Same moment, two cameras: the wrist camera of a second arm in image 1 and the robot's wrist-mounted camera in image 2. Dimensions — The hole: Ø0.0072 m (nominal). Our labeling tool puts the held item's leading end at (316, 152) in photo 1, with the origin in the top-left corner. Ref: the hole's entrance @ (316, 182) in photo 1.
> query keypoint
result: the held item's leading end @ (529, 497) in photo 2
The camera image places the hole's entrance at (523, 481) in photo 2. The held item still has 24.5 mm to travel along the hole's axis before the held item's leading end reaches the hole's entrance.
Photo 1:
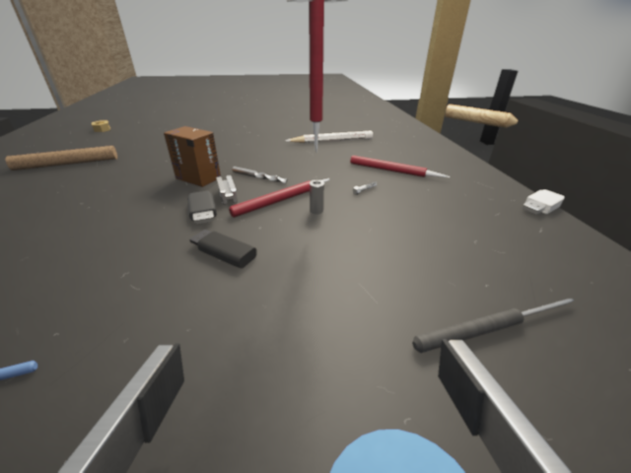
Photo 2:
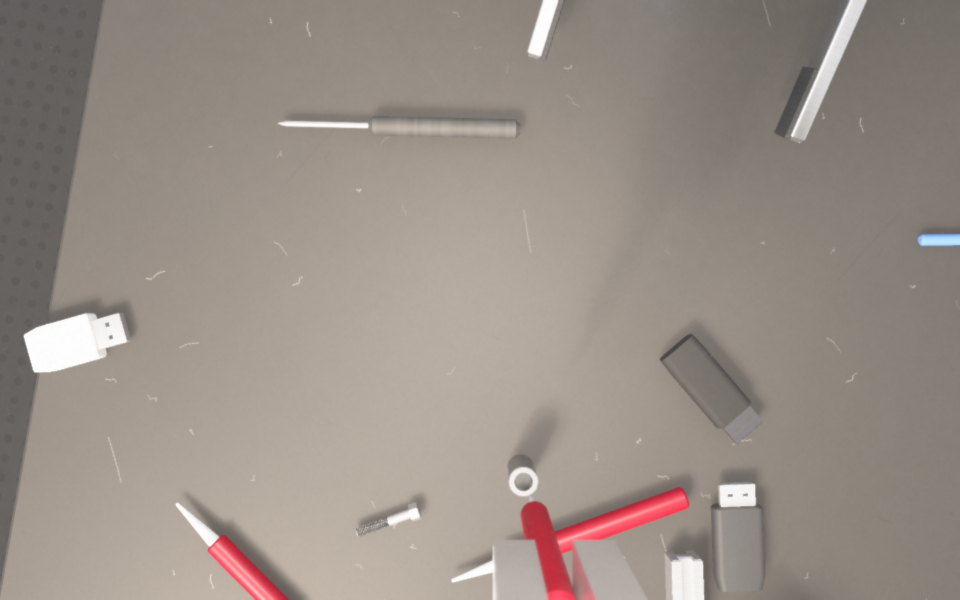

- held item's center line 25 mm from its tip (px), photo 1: (316, 116)
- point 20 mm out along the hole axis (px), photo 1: (317, 157)
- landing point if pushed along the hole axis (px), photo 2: (526, 481)
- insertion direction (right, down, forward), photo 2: [0.00, 0.00, 1.00]

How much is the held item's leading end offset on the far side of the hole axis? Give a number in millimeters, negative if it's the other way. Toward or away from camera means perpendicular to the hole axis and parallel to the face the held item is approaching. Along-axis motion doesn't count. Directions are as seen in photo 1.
-1

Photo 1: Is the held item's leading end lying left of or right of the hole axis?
left

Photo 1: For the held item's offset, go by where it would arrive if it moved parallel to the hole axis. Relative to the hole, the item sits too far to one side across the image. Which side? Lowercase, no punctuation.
left
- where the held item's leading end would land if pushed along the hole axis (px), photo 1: (315, 183)
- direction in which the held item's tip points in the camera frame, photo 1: [0.00, 0.82, 0.57]
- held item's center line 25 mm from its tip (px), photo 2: (534, 516)
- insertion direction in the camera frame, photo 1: [-0.01, 0.82, 0.57]
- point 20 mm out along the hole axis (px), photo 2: (526, 494)

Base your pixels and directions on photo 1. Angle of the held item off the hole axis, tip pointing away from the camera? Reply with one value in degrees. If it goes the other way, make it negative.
0
